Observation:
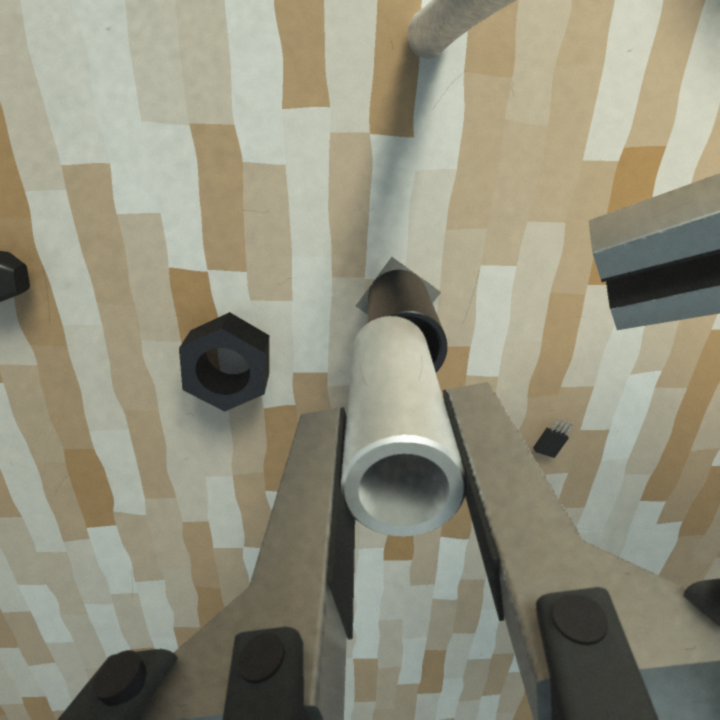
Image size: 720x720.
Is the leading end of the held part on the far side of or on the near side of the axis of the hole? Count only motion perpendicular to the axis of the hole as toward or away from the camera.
near side
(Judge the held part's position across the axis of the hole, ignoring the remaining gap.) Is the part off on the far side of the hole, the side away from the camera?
No
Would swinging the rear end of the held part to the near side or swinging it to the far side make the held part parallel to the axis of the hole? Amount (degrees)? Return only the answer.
0 degrees
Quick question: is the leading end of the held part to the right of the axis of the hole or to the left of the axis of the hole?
left
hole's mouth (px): [407, 349]
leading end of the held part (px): [390, 351]
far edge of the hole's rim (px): [411, 378]
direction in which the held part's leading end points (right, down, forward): [0.02, -0.41, 0.91]
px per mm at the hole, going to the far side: 3.0
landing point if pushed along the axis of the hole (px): [387, 322]
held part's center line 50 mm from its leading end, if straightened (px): [402, 478]
